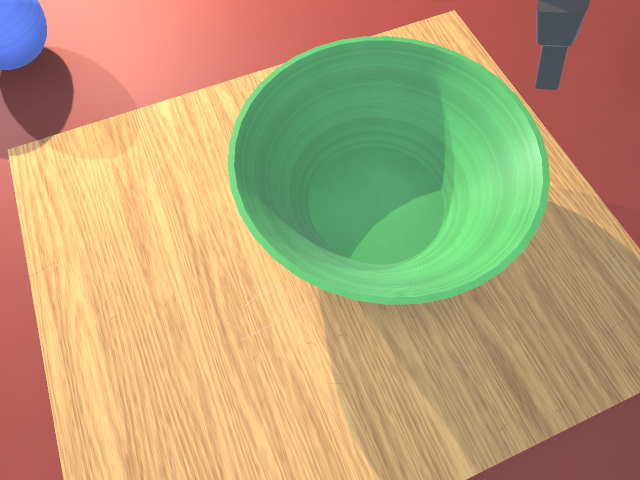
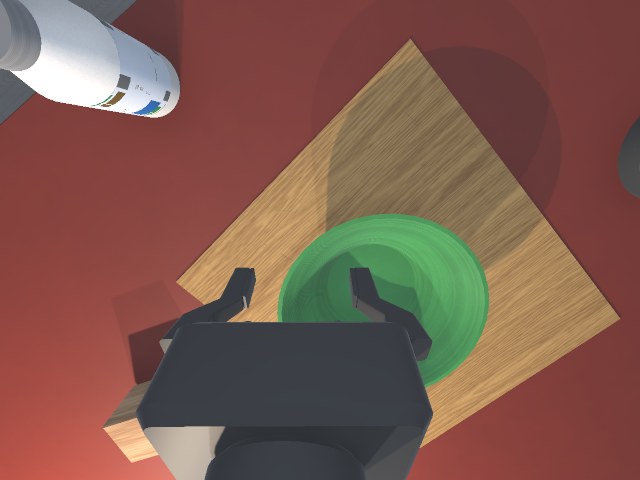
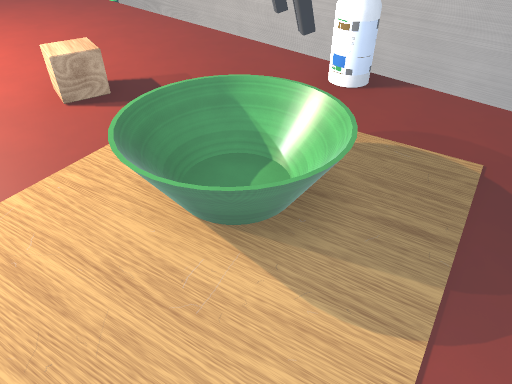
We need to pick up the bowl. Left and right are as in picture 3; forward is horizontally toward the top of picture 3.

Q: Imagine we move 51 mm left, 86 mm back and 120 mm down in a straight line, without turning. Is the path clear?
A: No.
